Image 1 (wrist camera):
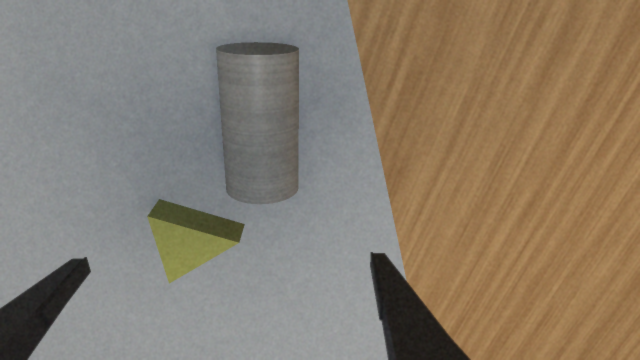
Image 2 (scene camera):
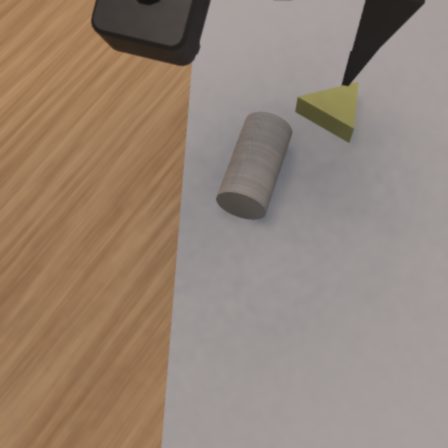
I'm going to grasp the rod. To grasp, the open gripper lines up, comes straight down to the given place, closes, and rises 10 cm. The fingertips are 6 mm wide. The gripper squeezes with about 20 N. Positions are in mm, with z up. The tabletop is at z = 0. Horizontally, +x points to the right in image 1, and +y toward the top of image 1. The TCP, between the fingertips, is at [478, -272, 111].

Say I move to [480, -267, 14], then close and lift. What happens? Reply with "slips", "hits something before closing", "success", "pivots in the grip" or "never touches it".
success

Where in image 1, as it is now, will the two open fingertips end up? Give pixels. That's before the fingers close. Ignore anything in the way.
[178, 145] and [355, 141]

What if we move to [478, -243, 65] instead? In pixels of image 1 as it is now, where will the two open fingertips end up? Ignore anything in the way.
[126, 133] and [361, 128]

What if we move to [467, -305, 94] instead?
[99, 308] and [333, 304]
